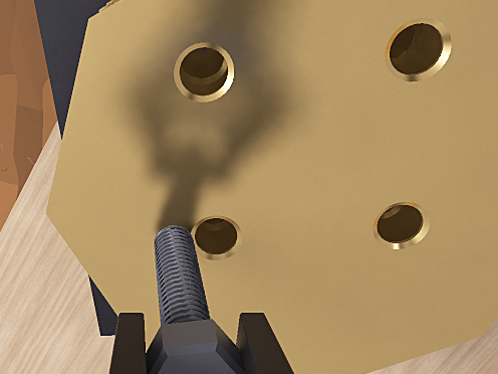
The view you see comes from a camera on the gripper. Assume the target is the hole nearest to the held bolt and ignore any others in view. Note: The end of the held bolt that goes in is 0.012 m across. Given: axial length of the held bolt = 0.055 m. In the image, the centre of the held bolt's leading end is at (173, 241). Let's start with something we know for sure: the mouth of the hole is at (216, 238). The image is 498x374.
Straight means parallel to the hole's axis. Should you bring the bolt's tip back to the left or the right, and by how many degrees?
The right, 5.9°
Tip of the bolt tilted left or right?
Left
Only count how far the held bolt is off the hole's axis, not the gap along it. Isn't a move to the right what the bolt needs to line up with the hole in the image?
Yes
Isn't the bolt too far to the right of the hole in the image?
No
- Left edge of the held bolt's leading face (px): (154, 242)
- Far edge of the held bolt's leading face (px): (174, 257)
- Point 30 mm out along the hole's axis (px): (221, 300)
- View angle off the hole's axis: 30.8 degrees
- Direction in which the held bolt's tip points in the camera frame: [-0.02, -0.44, 0.90]
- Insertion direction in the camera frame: [0.08, -0.43, 0.90]
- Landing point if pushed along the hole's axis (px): (173, 236)
